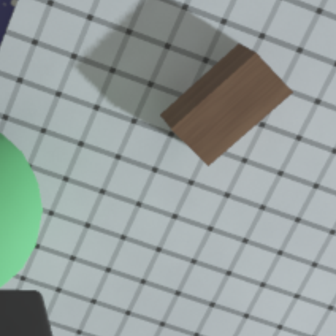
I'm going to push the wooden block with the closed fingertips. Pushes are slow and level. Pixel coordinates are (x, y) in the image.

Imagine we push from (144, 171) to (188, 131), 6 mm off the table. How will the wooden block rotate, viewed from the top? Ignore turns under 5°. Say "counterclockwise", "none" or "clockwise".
none
